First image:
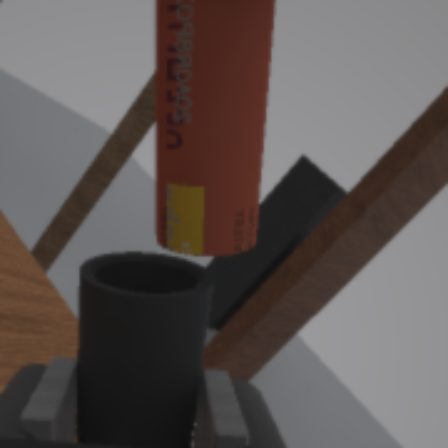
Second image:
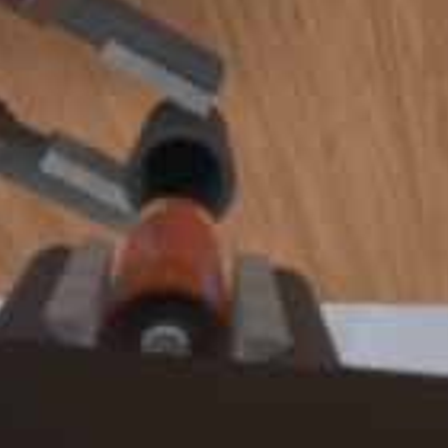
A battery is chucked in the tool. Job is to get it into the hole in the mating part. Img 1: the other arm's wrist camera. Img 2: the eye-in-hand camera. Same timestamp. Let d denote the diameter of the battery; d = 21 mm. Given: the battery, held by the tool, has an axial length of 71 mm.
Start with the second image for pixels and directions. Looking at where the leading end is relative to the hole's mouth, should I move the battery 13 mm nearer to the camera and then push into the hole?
No. Tilt the battery's tail end 5.2° further from the camera, pivoting on its leading end. Then make that move, and guide it straight in.
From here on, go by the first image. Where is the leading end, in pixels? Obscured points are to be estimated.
(205, 241)
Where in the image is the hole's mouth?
(146, 272)
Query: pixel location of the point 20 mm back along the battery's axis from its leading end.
(209, 141)
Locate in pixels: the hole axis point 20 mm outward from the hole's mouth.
(154, 173)
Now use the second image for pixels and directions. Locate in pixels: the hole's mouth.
(180, 181)
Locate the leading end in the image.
(173, 239)
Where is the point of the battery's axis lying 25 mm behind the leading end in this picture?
(171, 267)
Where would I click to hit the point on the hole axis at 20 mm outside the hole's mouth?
(177, 204)
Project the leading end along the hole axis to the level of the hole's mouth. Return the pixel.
(174, 231)
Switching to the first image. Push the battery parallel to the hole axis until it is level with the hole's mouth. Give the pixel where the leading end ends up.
(202, 268)
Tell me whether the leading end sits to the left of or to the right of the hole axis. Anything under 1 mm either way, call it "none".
Right
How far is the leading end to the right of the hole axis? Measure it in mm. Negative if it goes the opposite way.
12
